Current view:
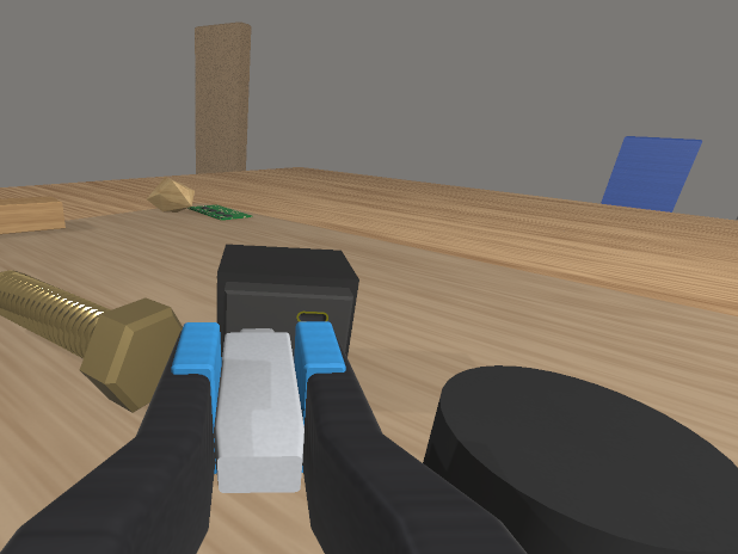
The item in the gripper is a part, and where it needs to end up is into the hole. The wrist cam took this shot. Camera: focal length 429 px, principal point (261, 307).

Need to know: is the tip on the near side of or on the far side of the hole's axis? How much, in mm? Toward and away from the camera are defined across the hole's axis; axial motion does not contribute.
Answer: near side, 10.9 mm

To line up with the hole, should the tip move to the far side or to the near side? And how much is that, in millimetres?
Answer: far side, 10.9 mm

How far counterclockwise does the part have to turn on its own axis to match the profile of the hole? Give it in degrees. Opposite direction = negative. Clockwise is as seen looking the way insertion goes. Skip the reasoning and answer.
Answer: -2.9

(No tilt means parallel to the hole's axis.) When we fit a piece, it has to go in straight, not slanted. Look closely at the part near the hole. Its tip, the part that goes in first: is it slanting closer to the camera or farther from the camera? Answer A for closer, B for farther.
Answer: A

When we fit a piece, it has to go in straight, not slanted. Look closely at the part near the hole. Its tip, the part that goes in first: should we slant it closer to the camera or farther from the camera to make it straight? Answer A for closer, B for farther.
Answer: B
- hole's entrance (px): (312, 317)
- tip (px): (257, 332)
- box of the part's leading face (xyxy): [239, 328, 274, 337]
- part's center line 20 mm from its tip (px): (257, 381)
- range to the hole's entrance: 13.2 cm
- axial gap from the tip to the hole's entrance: 27.8 mm
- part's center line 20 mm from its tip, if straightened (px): (255, 378)
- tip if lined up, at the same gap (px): (324, 364)
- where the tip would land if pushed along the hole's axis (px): (258, 290)
